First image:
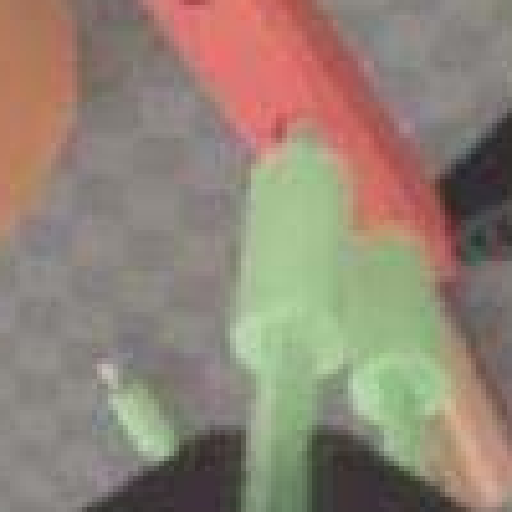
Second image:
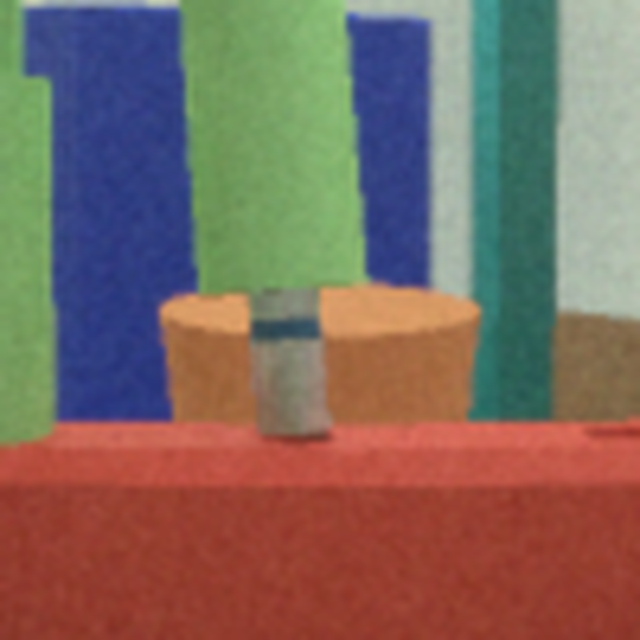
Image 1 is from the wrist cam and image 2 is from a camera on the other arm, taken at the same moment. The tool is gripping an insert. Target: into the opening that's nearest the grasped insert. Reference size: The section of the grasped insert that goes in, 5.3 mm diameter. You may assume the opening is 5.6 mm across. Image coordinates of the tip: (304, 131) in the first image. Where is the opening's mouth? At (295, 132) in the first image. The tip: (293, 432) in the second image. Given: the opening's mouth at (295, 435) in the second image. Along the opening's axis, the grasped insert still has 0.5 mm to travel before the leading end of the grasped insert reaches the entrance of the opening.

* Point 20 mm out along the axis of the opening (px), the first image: (298, 220)
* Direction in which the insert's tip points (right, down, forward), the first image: [0.07, -0.59, 0.80]
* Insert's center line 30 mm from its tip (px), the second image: (264, 30)
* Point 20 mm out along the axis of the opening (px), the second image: (295, 166)
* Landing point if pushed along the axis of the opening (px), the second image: (293, 439)
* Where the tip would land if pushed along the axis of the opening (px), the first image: (304, 129)

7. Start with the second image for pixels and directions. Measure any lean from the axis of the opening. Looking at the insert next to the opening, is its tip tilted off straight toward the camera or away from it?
Its tip is tilted off toward the camera.

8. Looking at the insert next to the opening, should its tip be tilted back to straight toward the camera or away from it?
Its tip should be tilted back away from the camera.

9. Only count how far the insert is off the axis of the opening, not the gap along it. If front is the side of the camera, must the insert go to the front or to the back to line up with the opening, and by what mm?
To the back, 1.2 mm.

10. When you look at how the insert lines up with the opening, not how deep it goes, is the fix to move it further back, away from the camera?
Yes

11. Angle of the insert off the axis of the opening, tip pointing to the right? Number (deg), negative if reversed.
4

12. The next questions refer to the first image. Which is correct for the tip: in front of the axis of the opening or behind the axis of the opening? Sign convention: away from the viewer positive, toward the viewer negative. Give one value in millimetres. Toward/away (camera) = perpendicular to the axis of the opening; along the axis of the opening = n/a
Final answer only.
-0.4

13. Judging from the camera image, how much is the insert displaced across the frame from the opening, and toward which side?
1.1 mm toward the right

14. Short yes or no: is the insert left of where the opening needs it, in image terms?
No

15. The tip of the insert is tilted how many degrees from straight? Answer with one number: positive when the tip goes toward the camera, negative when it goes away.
+7°

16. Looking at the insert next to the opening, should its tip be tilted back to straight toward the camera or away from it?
Its tip should be tilted back away from the camera.
